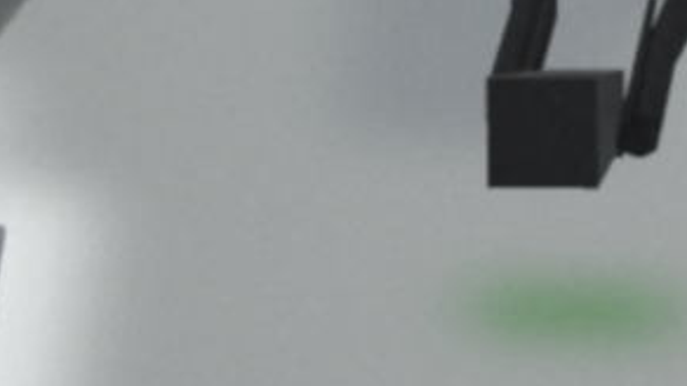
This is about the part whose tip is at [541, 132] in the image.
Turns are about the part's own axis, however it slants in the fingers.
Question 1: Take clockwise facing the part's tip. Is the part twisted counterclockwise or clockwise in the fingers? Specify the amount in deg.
12° counterclockwise
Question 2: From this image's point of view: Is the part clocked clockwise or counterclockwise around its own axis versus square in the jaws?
Counterclockwise
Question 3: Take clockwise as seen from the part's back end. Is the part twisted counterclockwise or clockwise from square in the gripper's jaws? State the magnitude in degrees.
12° clockwise
